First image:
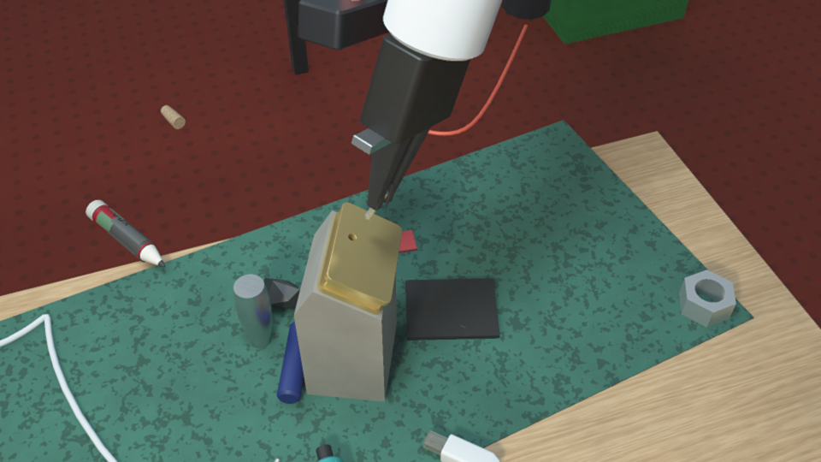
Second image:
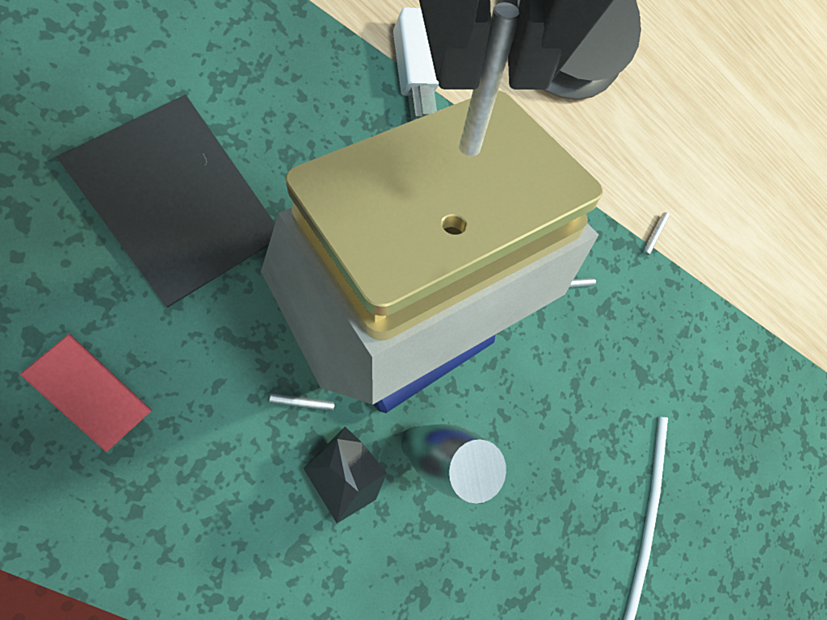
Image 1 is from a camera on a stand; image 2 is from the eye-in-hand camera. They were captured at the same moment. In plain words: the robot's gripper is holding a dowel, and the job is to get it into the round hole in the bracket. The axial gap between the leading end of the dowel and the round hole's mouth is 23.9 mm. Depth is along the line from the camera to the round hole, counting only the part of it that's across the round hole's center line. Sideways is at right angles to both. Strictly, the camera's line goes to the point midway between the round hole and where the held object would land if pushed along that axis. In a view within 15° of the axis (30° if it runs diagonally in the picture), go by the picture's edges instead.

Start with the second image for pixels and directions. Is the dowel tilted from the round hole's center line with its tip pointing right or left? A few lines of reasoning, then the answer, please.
Tip at (469, 149)
20 mm back along its center line: (493, 61)
If it were straight, that would be at (486, 59)
The difference has a component of 6.6 px right
At about 5.89 px/mm, that's 6.6 / 5.89 = 1.1 mm
Its tail end leans asin(1.1 / 20) = 3° that way, so its tip points left
=> Left

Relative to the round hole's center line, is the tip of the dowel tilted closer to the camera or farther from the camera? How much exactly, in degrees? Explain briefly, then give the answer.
Tip at (469, 149)
20 mm back along its center line: (493, 61)
If it were straight, that would be at (486, 59)
The difference has a component of 0.4 px closer to the camera
At about 3.65 px/mm, that's 0.4 / 3.65 = 0.1 mm
Its tail end leans asin(0.1 / 20) = 0° that way
=> 0°

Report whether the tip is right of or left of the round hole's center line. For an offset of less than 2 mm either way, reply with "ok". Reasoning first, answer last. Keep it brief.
Tip at (469, 149), round hole at (454, 224)
Gap along the axis ≈ 23.9 mm
Pushed straight in, it lands at (454, 224)
Its miss has a component of 0.4 px right
Scale that way ≈ 4.18 px/mm
Offset = 0.4 / 4.18 = 0.1 mm
=> ok

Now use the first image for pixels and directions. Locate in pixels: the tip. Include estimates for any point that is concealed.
(367, 217)

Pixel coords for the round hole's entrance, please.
(352, 236)

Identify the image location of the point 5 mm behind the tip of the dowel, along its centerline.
(370, 212)

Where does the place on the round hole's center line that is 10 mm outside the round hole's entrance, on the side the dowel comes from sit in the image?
(358, 228)

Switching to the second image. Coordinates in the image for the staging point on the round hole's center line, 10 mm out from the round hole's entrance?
(459, 195)

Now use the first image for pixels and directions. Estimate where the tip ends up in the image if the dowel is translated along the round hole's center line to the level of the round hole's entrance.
(352, 236)
